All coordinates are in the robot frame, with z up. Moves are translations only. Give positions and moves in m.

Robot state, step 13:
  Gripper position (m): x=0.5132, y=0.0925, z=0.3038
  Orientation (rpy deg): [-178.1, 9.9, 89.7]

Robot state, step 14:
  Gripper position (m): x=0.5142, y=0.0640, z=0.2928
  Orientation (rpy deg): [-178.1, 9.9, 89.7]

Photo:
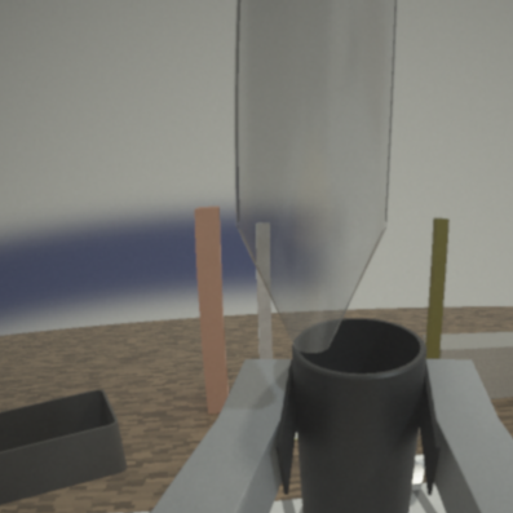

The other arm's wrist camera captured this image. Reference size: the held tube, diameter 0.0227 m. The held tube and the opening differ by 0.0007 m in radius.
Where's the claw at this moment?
x=0.5142, y=0.0640, z=0.2928
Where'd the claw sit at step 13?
x=0.5132, y=0.0925, z=0.3038
